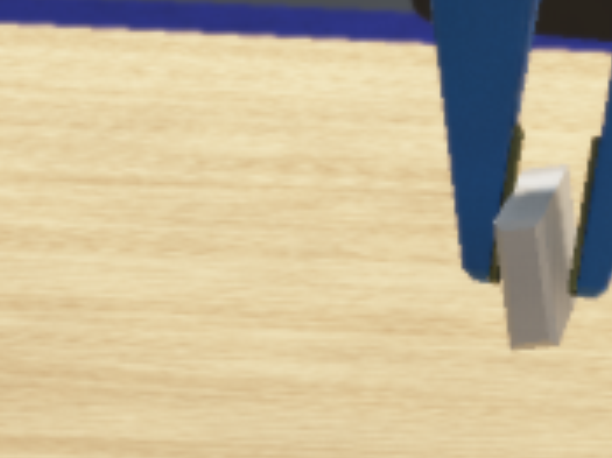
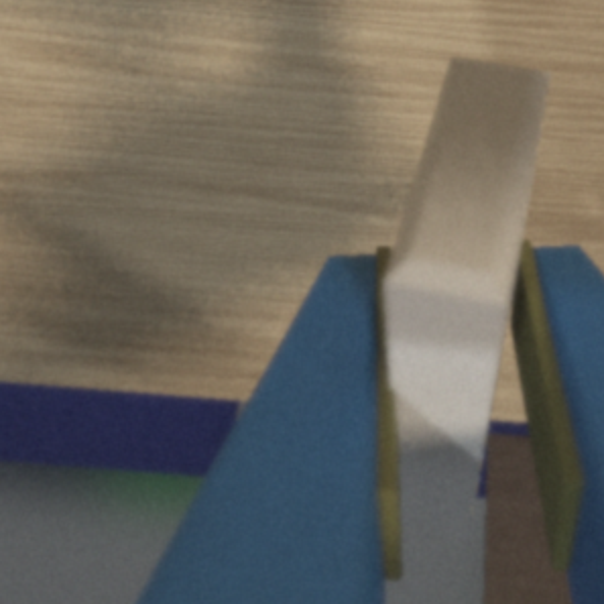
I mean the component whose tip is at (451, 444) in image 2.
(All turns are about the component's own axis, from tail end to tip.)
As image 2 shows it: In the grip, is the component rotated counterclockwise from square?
no

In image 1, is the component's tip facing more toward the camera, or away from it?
toward

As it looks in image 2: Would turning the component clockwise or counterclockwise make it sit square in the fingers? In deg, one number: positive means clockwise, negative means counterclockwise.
-16

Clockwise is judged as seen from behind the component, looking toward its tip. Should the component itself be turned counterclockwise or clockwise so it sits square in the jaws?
counterclockwise
